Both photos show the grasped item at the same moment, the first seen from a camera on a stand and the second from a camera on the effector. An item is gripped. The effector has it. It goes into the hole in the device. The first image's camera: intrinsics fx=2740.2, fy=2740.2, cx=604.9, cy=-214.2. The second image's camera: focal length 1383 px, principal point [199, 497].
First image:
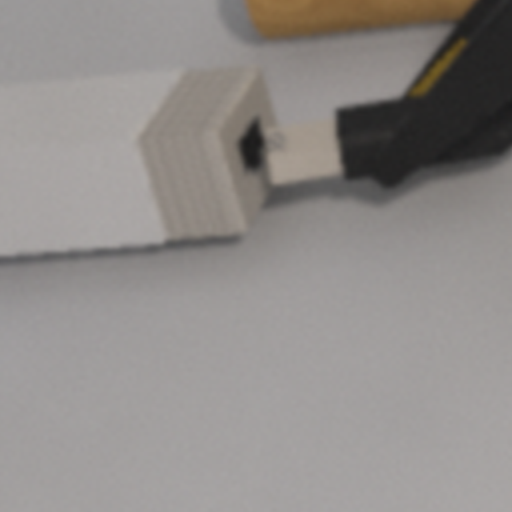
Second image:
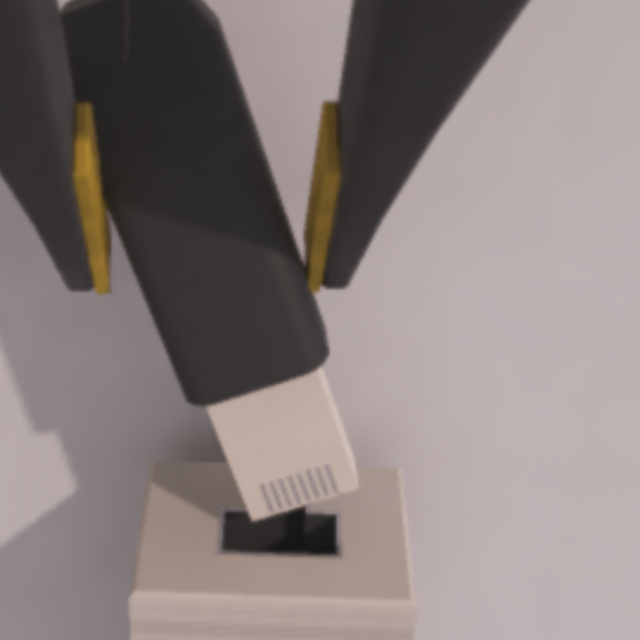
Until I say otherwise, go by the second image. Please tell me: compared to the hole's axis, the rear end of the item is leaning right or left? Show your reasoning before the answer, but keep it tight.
Tip at [304, 490]
50 mm back along its center line: [130, 29]
If it were straight, that would be at [329, 10]
The difference has a component of 201.4 px left
At about 11.52 px/mm, that's 201.4 / 11.52 = 17.5 mm
Its rear end leans asin(17.5 / 50) = 20° that way, so its tip points right
Final answer: left
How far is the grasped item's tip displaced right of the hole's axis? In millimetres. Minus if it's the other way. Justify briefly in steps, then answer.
Tip at [304, 490], hole at [279, 532]
Gap along the axis ≈ 4.2 mm
Pushed straight in, it lands at [302, 522]
Its miss has a component of 22.6 px right
Scale that way ≈ 9.38 px/mm
Offset = 22.6 / 9.38 = 2.4 mm
Final answer: 2.4
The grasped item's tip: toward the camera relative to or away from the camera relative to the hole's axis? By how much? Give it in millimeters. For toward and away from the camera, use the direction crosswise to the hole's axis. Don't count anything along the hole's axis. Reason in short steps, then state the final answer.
The second image: tip at [304, 490], hole at [279, 532]
The first image: tip at [268, 156], hole at [251, 144]
Let g be the gap along the axis, d the offset away from the second image's camera, and s the offset to the right in the second image
s ≈ 2.4 mm
In the second image it looks 4.5 mm out along the axis: 0.79 g + 0.61 d - 0.01 s = 4.5
In the first image it looks 2.9 mm across the axis (down is positive): 0.89 d + 0.45 s = 2.9
Solving: g = 4.1 mm, d = 2.0 mm
Final answer: 2.0 mm away
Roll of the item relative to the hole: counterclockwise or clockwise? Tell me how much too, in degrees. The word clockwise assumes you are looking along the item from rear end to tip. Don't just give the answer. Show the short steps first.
Across its tip, its midline runs from [252, 506] to [357, 474]
Matched to the hole, that would run from [252, 505] to [357, 476]
So it's rolled about 3° counterclockwise
Final answer: 3° counterclockwise
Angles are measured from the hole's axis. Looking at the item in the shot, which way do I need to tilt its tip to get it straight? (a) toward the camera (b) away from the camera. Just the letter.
b
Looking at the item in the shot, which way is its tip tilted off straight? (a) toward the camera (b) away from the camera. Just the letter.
a
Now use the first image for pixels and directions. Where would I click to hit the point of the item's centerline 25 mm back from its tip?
[387, 136]
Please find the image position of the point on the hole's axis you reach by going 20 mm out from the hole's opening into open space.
[340, 136]
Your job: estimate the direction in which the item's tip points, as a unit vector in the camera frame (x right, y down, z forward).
[-0.98, 0.15, -0.09]
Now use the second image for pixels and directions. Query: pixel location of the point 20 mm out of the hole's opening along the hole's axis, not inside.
[286, 370]
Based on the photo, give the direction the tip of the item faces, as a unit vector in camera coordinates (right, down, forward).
[0.34, 0.82, 0.46]
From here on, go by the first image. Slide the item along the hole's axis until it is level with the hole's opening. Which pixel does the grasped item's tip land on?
[250, 158]
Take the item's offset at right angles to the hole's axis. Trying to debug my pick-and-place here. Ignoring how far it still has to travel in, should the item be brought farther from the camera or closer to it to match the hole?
Farther
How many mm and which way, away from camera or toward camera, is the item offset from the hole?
1.2 mm toward the camera.
